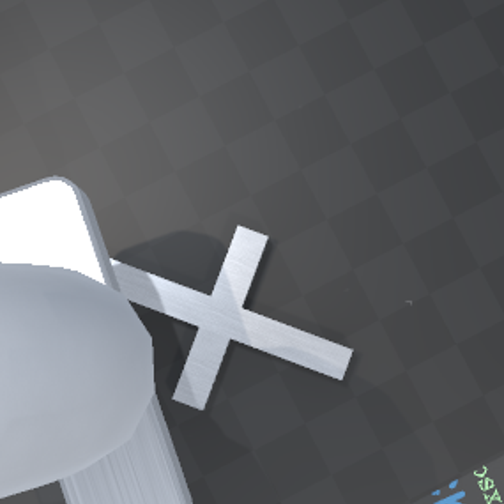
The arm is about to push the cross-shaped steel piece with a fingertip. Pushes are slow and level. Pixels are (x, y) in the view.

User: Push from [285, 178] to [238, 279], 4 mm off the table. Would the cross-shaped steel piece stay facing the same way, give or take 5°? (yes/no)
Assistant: yes
